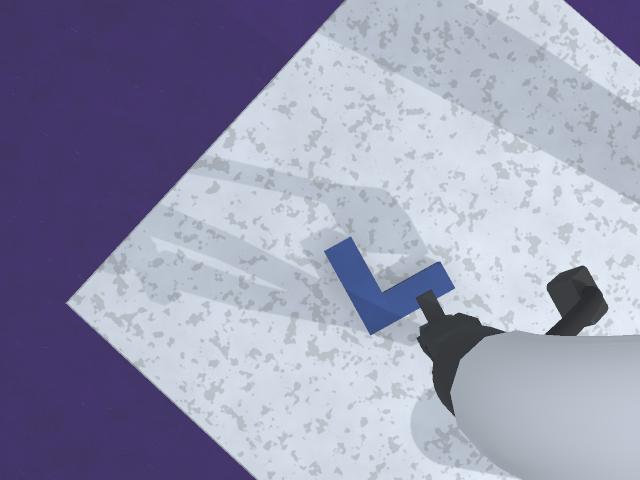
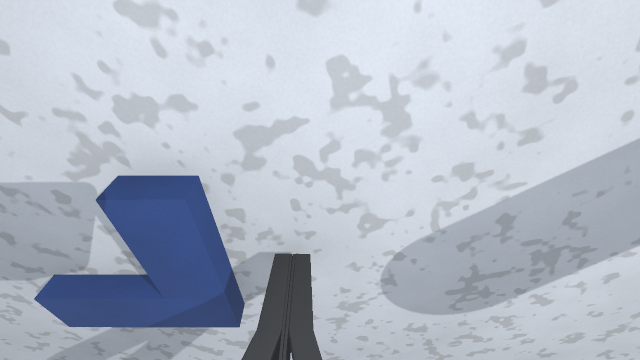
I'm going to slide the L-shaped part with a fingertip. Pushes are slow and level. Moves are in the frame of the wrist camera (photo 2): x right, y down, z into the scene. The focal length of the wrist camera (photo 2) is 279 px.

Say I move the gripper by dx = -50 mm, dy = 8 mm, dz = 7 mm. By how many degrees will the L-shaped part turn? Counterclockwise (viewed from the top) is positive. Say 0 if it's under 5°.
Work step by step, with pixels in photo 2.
The push goes from [293, 266] to [184, 280].
In photo 2, it goes mostly left.
The center of mass is at [159, 281].
The push's line passes through the center of mass.
Pushing left, through the center of mass, slides it with almost no turn.
Answer: 0
